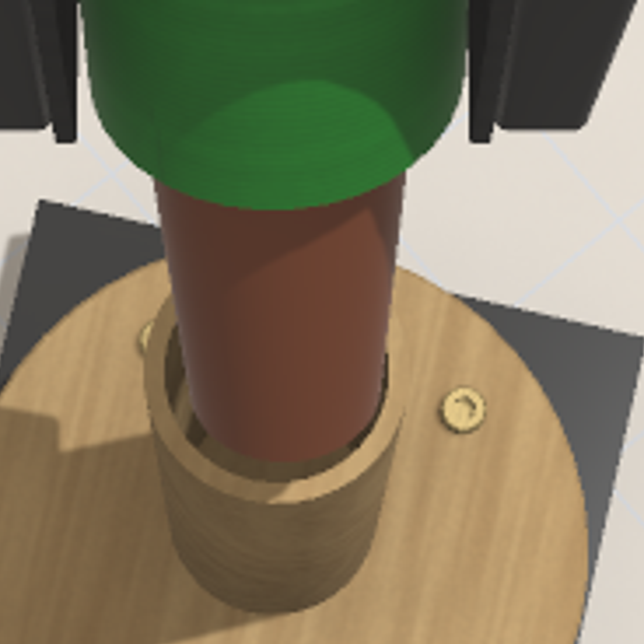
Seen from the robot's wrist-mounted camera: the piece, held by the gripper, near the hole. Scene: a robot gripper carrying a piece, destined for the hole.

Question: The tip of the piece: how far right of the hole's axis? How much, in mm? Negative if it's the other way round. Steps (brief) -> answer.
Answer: Tip at [285, 385], hole at [276, 371]
Gap along the axis ≈ 10.0 mm
Pushed straight in, it lands at [283, 419]
Its miss has a component of 7.2 px right
Scale that way ≈ 13.3 px/mm
Offset = 7.2 / 13.3 = 0.5 mm
So: 0.5
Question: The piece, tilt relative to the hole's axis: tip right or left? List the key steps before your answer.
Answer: Tip at [285, 385]
30 mm back along its center line: [276, 65]
If it were straight, that would be at [290, 252]
The difference has a component of 13.4 px left
At about 16.79 px/mm, that's 13.4 / 16.79 = 0.8 mm
Its tail end leans asin(0.8 / 30) = 2° that way, so its tip points right
So: Right
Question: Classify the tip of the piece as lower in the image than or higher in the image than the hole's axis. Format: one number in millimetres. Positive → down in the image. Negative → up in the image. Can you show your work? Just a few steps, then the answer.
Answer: Tip at [285, 385], hole at [276, 371]
Gap along the axis ≈ 10.0 mm
Pushed straight in, it lands at [283, 419]
Its miss has a component of 47.9 px down in the image
Scale that way ≈ 13.08 px/mm
Offset = 47.9 / 13.08 = 3.7 mm
So: 3.7
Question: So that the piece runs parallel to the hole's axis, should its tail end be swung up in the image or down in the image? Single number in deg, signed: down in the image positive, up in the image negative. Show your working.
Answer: Tip at [285, 385]
30 mm back along its center line: [276, 65]
If it were straight, that would be at [290, 252]
The difference has a component of 202.7 px up in the image
At about 16.41 px/mm, that's 202.7 / 16.41 = 12.4 mm
Its tail end leans asin(12.4 / 30) = 24° that way, so its tip points down in the image
So: 24
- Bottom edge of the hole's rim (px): [276, 482]
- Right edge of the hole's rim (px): [389, 371]
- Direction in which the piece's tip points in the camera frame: [0.02, 0.48, 0.88]
